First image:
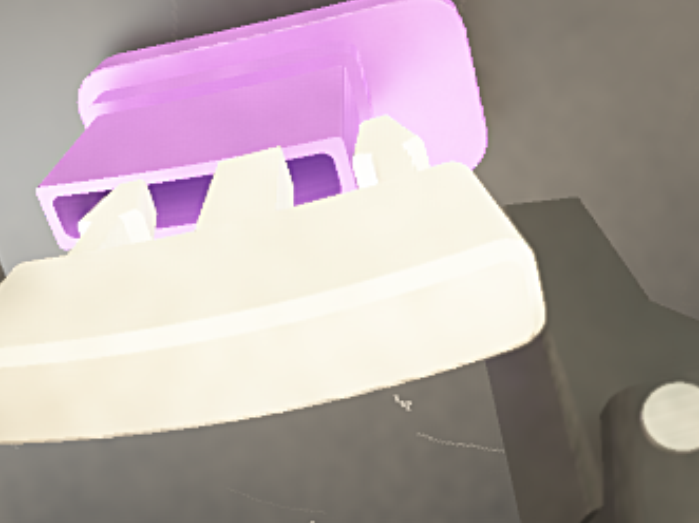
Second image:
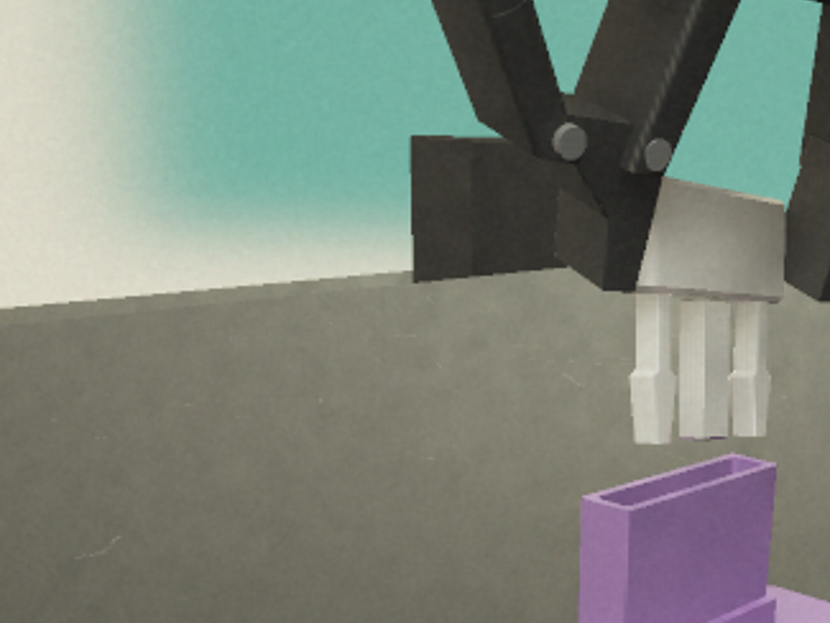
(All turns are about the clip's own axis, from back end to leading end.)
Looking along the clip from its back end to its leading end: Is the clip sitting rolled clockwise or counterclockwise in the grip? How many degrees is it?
Counterclockwise, 15°
